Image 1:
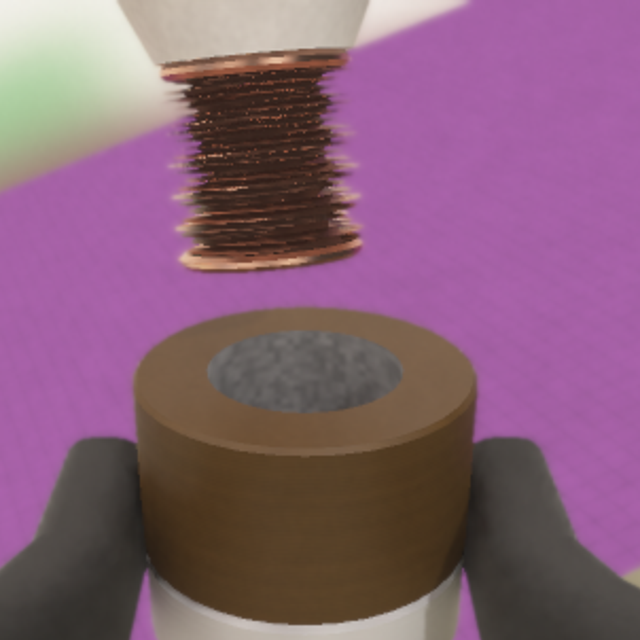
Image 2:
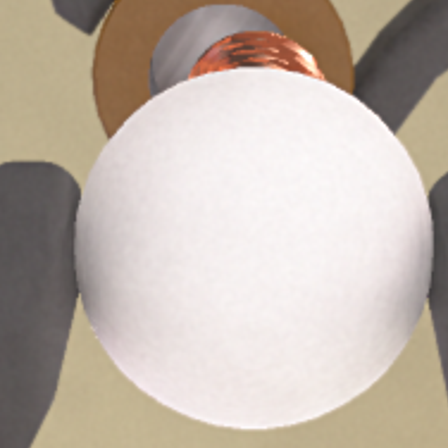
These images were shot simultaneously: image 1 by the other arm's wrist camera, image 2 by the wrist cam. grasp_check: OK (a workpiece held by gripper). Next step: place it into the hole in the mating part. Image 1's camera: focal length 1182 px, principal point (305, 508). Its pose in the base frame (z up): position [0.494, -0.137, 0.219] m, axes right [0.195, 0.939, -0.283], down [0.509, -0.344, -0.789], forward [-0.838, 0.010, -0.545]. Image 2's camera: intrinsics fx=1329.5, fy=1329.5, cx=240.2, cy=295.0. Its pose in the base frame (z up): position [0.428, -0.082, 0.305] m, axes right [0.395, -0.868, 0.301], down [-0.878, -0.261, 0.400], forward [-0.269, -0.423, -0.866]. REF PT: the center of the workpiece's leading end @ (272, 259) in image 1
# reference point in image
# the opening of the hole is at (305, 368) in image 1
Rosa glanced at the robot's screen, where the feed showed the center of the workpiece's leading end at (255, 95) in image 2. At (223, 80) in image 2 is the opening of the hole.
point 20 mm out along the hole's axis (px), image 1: (305, 107)
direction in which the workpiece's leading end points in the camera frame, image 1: [0.09, 0.94, 0.32]
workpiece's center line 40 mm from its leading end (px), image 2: (252, 312)
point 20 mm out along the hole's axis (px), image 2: (229, 114)
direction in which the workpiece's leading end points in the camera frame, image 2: [0.02, -0.51, 0.86]
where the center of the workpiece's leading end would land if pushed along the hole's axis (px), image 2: (251, 80)
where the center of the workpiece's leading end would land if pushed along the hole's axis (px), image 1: (274, 377)
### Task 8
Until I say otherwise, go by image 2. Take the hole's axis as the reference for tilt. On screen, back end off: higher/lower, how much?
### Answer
Lower, 13°
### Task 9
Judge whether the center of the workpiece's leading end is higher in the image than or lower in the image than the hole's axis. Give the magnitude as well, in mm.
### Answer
0.0 mm
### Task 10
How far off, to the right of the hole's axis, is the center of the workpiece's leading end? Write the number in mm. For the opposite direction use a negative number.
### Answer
2.9
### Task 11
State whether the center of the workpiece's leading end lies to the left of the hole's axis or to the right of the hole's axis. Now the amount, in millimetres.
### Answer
right, 2.9 mm
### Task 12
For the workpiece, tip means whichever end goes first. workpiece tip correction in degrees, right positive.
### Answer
-3
